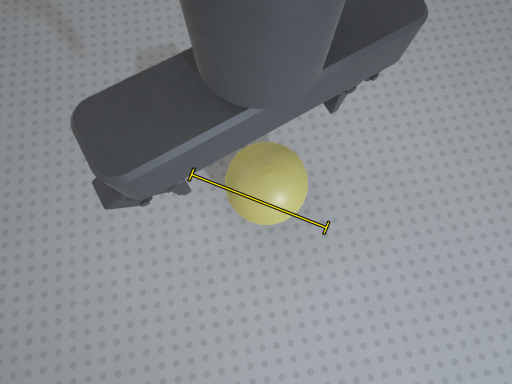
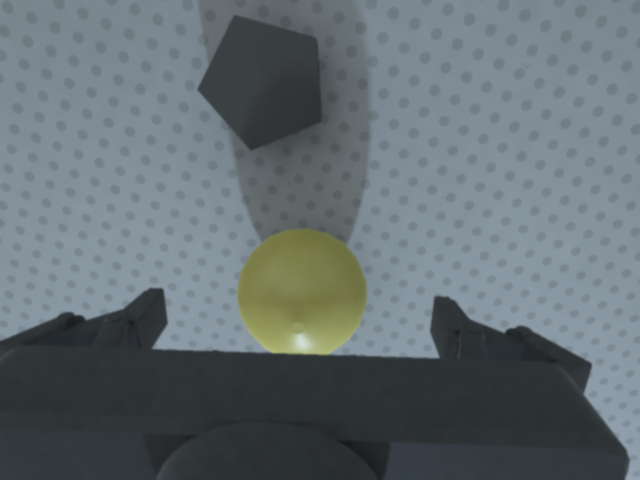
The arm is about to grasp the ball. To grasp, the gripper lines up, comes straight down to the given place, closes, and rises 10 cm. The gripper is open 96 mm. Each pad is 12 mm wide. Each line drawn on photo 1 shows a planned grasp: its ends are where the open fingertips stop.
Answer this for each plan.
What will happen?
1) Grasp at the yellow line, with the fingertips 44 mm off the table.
It slips out of the fingers as they lift.
